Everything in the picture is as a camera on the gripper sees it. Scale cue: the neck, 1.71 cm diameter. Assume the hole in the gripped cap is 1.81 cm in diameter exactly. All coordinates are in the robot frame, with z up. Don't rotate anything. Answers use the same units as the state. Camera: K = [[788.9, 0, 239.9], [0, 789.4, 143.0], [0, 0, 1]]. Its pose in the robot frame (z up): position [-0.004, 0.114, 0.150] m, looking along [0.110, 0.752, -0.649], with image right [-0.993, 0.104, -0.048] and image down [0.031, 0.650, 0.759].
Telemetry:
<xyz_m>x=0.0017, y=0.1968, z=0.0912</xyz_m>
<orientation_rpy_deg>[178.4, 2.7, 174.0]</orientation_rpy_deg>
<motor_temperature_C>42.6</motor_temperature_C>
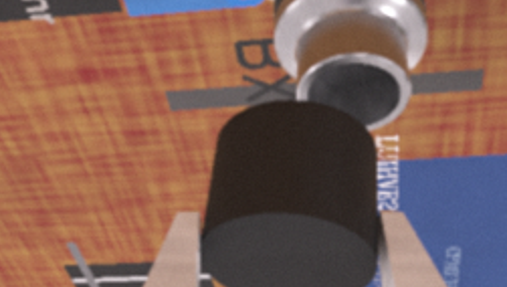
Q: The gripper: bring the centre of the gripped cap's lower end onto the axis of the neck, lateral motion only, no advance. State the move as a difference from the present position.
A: x=-0.0085, y=0.0023, z=0.0000

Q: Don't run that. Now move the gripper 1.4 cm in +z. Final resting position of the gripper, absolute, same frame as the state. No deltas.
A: x=0.0017, y=0.1968, z=0.1052
